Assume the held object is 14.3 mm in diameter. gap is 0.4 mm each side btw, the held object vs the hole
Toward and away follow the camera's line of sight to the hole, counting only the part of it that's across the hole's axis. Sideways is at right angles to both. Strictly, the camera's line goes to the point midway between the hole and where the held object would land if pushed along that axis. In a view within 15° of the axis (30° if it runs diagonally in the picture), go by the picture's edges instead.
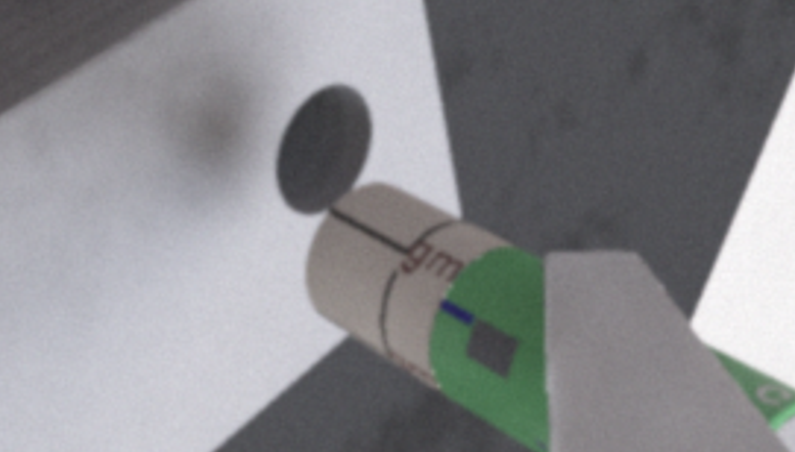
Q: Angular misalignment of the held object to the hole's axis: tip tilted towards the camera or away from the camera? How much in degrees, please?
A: away, 5°

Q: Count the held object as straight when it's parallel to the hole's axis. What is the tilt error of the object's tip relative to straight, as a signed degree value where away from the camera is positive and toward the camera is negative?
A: +5°

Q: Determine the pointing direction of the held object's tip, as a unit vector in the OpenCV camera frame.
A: [-0.64, -0.15, 0.76]

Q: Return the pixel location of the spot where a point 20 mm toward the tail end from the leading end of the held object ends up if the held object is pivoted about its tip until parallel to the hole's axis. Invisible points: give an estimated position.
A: (519, 329)

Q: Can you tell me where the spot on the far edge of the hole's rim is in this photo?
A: (363, 168)

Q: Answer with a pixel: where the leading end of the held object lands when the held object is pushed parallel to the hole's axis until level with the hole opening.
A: (233, 189)

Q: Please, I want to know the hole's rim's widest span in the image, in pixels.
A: 137 px

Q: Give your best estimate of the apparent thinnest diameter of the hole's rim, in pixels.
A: 88 px

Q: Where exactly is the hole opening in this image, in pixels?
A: (325, 149)

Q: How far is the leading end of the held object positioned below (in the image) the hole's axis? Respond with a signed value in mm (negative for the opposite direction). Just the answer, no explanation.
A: 8.0

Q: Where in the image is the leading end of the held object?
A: (360, 251)

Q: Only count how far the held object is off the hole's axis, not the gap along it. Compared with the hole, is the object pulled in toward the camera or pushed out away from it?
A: Pulled in
